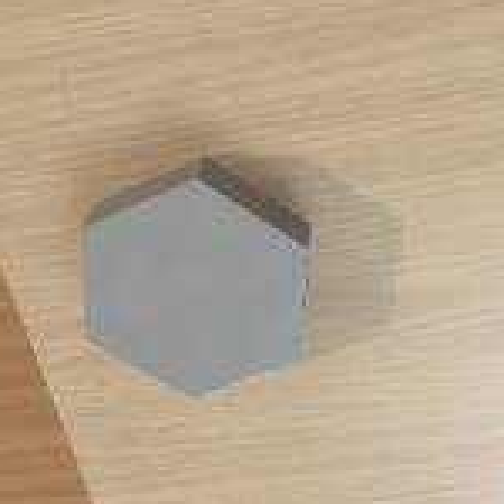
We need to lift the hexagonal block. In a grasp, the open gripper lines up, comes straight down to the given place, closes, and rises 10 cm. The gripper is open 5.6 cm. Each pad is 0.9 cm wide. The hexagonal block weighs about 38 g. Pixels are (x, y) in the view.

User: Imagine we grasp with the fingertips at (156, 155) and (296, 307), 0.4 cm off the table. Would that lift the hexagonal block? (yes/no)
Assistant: no
